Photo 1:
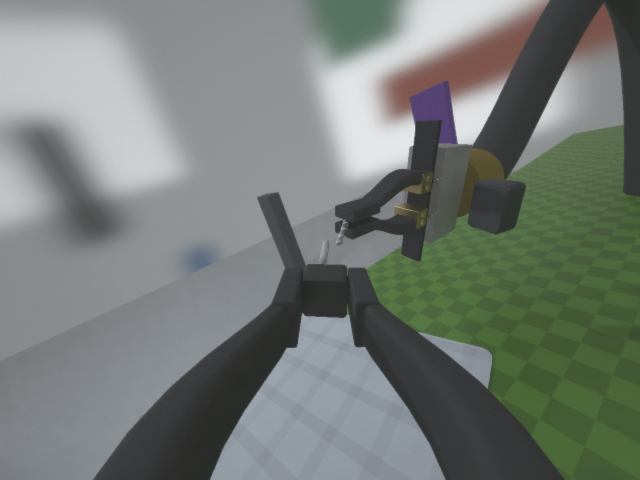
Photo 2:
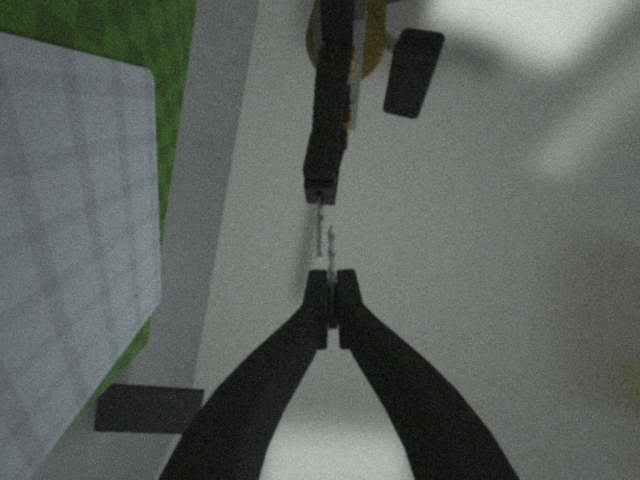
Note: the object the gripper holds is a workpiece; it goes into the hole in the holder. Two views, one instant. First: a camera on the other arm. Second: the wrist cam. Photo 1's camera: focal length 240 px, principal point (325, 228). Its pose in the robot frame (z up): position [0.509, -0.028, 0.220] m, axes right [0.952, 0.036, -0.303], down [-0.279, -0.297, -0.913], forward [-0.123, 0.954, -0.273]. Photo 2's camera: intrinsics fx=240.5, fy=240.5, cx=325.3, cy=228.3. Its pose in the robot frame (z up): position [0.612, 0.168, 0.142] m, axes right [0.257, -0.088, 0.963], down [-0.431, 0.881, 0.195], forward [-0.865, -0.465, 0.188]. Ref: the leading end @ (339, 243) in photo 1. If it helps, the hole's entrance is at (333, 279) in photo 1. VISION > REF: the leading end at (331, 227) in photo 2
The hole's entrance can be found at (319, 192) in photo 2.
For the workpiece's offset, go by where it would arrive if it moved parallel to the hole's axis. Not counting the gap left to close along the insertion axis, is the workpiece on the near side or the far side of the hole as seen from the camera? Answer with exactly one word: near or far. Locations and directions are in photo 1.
near
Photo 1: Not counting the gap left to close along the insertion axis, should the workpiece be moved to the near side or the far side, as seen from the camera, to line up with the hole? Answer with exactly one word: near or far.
far
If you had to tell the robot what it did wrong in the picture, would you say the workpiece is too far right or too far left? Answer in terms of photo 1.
I'd say it's too far right.
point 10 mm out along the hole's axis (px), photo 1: (334, 268)
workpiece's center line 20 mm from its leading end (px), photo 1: (343, 230)
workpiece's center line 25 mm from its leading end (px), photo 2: (331, 267)
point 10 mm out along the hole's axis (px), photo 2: (319, 205)
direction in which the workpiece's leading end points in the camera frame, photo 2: [0.00, -0.80, 0.60]
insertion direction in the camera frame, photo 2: [0.00, -0.86, 0.51]
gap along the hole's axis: 26.4 mm
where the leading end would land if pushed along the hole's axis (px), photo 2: (330, 190)
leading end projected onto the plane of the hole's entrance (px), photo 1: (337, 267)
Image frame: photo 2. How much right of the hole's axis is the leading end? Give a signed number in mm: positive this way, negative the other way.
+6.6
